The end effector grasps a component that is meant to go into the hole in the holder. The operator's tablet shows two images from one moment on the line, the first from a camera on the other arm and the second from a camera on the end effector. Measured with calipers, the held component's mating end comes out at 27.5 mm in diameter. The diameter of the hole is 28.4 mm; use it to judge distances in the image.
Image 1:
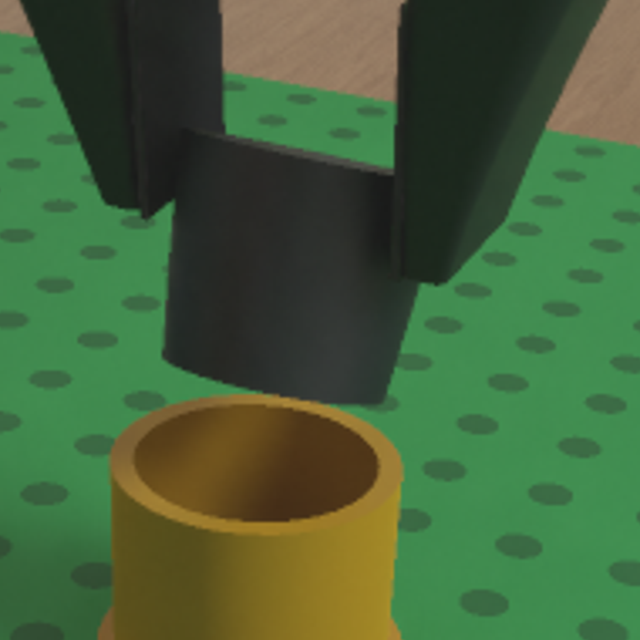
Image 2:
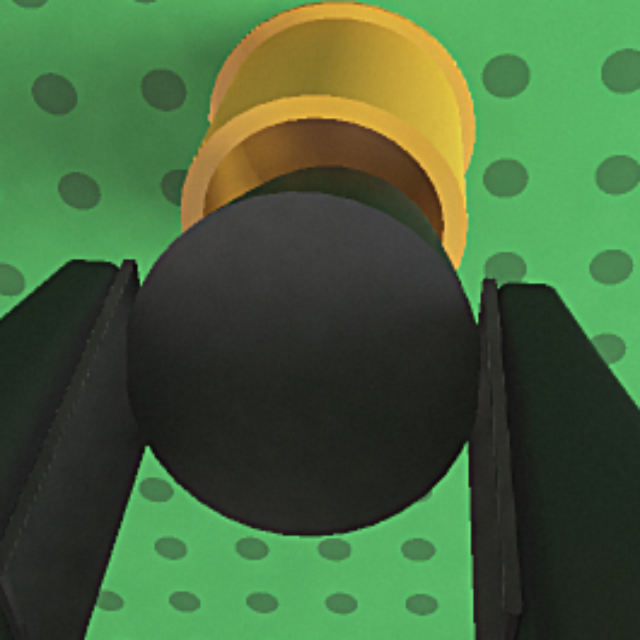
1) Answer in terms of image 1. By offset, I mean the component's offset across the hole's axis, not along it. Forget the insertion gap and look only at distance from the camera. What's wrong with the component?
Too close to the camera.
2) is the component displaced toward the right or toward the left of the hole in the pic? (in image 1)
toward the right
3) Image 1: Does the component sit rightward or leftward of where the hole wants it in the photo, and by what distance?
Rightward, 1.6 mm
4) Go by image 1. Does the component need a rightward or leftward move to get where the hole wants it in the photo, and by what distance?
Leftward, 1.6 mm
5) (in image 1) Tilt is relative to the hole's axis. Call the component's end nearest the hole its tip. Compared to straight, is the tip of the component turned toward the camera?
Yes
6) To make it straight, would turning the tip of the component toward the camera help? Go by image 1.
No
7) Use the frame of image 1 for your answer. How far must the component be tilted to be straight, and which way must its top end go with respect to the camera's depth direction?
17 degrees, top end toward the camera
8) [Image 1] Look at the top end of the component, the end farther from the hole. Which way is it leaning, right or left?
Right
